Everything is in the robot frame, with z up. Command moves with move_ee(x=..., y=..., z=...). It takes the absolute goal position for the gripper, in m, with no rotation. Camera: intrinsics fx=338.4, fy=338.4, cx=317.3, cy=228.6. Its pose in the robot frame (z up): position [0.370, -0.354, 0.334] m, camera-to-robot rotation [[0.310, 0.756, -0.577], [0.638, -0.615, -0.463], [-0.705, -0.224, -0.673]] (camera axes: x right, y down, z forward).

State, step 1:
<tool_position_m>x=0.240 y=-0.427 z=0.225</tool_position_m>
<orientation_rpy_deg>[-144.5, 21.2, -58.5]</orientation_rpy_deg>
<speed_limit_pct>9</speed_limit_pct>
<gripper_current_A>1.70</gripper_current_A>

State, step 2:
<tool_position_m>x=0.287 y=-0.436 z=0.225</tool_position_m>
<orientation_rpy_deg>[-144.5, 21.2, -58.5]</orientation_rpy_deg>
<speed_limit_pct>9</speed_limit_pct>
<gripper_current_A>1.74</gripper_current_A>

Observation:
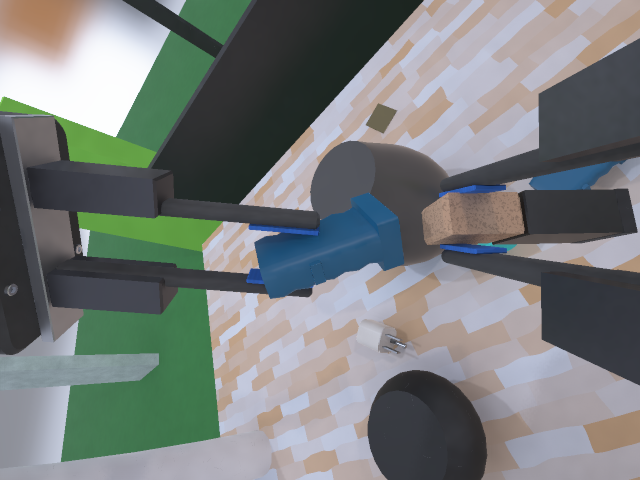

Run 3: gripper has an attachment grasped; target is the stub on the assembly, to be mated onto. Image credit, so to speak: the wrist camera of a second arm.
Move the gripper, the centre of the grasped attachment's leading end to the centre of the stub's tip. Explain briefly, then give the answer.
Now at x=0.287 y=-0.436 z=0.225
Move by x=0.014 y=0.020 z=0.002
x: 0.287 + 0.014 = 0.301
y: -0.436 + 0.020 = -0.416
z: 0.225 + 0.002 = 0.227
Final answer: move_ee(x=0.301, y=-0.416, z=0.227)
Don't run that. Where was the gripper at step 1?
x=0.240 y=-0.427 z=0.225
